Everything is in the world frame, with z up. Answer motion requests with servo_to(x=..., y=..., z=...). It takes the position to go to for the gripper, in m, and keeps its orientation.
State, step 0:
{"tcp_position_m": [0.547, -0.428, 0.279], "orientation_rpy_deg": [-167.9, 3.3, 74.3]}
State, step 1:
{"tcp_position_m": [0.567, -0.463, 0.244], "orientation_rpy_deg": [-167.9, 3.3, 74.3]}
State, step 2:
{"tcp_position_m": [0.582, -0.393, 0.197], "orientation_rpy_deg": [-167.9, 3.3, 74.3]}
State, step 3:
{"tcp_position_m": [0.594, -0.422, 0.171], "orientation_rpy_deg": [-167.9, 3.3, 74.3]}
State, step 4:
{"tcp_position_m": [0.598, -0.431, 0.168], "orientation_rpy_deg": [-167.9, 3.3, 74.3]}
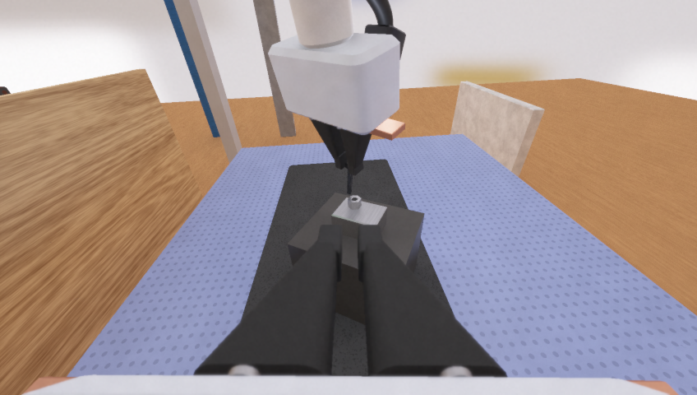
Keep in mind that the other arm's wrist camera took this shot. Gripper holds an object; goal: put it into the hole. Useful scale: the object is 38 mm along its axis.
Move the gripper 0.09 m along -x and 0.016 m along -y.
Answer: servo_to(x=0.508, y=-0.447, z=0.168)

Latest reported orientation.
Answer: [-167.9, 3.3, 74.3]
